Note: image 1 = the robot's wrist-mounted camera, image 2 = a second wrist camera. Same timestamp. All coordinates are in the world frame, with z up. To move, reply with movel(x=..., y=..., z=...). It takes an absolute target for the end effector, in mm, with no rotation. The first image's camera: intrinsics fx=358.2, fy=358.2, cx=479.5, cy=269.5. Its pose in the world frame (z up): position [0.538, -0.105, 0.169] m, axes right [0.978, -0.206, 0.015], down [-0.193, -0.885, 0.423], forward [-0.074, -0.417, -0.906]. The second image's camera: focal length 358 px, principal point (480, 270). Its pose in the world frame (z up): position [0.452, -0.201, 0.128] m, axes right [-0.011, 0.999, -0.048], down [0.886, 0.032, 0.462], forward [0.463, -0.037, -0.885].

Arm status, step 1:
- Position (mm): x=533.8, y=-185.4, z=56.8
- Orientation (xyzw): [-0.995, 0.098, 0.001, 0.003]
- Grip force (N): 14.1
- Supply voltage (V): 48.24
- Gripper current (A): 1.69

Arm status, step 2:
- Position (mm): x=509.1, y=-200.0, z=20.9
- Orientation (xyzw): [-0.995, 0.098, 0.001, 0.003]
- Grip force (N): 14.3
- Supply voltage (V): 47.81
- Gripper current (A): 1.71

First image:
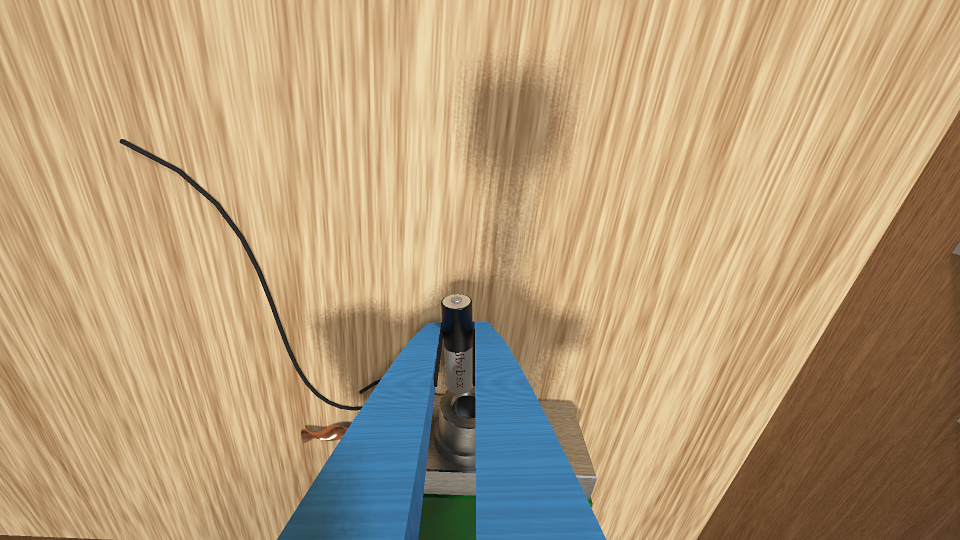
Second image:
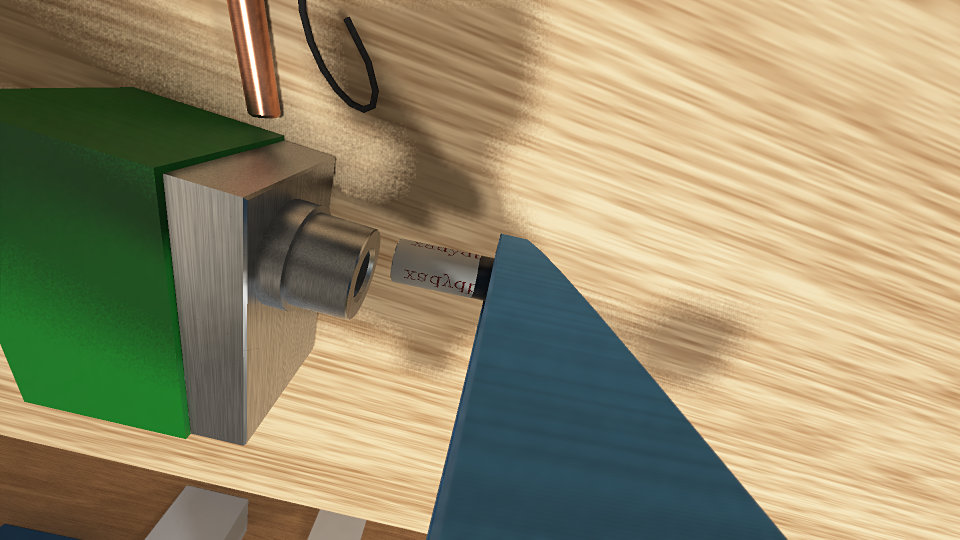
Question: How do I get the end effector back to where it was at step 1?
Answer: movel(x=533.8, y=-185.4, z=56.8)
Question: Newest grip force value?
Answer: 14.3 N
